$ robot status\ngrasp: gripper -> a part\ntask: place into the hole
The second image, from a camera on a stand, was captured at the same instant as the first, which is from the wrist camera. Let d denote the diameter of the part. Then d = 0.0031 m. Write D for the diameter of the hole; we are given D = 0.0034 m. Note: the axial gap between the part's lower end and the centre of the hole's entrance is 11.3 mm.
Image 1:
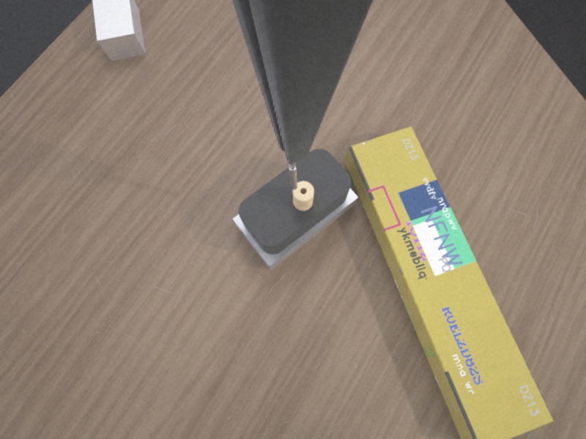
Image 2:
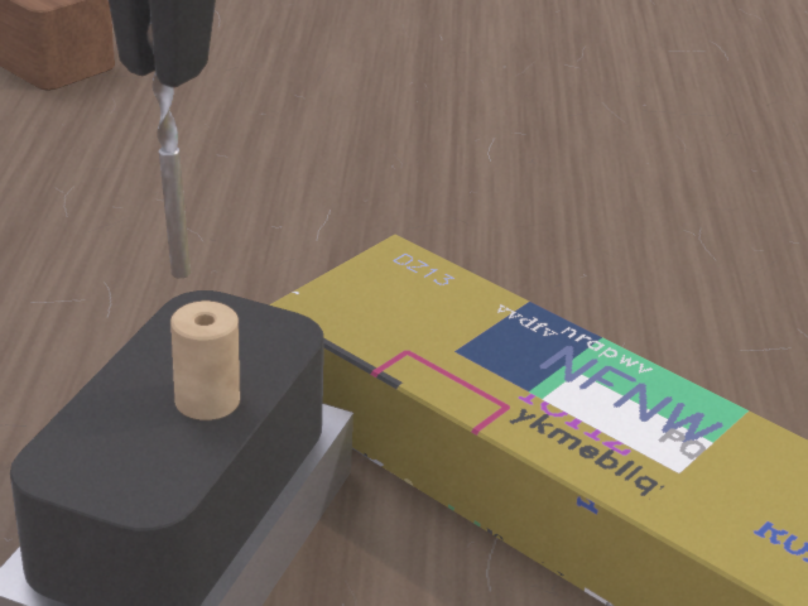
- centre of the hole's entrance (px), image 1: [303, 190]
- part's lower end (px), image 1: [294, 187]
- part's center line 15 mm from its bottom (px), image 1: [293, 174]
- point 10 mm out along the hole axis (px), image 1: [303, 183]
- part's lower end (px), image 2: [181, 274]
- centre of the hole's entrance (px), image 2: [204, 318]
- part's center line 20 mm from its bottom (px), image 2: [170, 162]
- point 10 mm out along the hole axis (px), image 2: [202, 267]
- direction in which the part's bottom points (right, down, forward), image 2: [0.00, 0.84, 0.55]
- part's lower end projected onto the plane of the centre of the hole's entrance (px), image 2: [183, 332]
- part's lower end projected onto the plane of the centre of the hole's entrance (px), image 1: [294, 194]

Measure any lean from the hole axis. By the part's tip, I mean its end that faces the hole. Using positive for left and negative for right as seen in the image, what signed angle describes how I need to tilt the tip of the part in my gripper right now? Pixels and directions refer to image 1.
2°

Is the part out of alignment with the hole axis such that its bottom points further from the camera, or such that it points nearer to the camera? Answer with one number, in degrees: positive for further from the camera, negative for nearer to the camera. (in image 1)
-2

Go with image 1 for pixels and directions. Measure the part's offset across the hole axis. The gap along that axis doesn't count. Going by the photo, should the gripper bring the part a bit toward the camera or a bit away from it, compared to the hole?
A bit away from the camera, 2 mm.

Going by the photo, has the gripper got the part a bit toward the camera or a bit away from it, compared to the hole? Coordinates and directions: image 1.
A bit toward the camera, 2 mm.

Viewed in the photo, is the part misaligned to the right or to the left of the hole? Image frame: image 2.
Left
